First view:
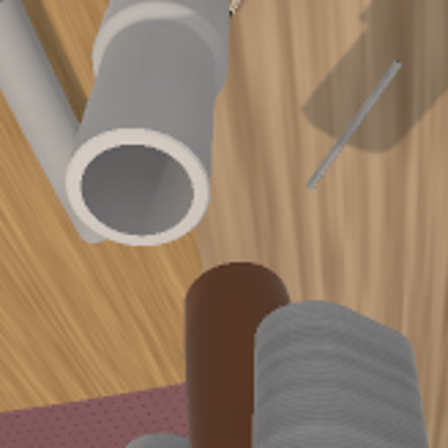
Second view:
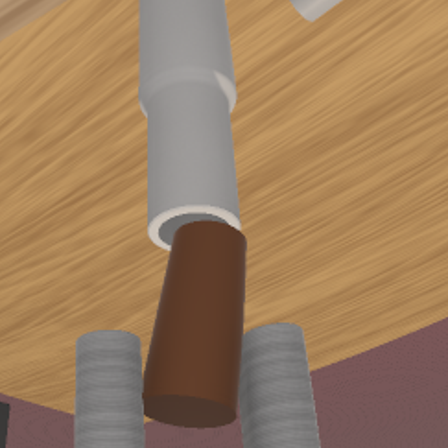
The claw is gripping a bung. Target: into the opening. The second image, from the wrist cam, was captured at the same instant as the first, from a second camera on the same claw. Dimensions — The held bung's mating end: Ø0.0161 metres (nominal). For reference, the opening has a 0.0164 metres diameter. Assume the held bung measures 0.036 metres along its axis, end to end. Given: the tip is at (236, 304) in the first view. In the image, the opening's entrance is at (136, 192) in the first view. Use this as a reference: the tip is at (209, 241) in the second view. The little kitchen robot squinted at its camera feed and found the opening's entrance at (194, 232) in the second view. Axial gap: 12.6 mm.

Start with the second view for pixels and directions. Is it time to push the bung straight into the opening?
Not yet. Tilt the bung's tail end 8 deg right and 3 deg away from the camera, pivoting on its tip. Move the bung 3 mm left and 17 mm away from the camera. Then slide it straight in.
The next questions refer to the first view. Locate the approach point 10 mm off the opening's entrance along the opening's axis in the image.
(129, 236)
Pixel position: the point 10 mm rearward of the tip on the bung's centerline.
(245, 352)
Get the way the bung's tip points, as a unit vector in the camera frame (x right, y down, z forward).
[-0.14, -0.41, 0.90]
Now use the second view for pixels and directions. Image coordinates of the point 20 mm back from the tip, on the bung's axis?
(198, 332)
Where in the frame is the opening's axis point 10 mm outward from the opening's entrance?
(195, 270)
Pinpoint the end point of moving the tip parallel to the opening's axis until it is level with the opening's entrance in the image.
(206, 188)
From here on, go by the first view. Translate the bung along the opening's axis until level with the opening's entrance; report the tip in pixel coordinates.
(235, 245)
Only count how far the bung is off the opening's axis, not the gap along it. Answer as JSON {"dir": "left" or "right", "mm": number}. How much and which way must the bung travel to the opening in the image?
{"dir": "left", "mm": 15}
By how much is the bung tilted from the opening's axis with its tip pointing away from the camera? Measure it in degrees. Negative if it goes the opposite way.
7
